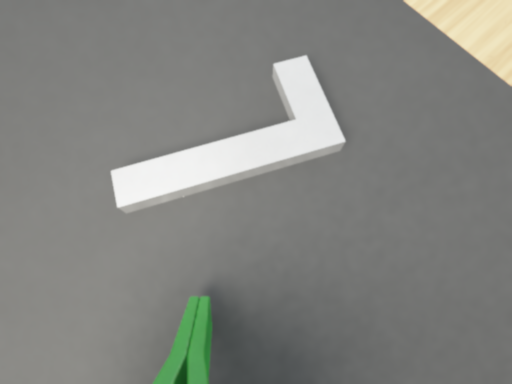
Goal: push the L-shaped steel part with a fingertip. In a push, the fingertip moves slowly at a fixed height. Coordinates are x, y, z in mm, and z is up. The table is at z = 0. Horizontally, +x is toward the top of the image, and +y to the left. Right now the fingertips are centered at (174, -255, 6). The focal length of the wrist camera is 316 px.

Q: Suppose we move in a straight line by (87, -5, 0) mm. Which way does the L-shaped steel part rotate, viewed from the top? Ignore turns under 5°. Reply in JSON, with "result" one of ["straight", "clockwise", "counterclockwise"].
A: {"result": "clockwise"}
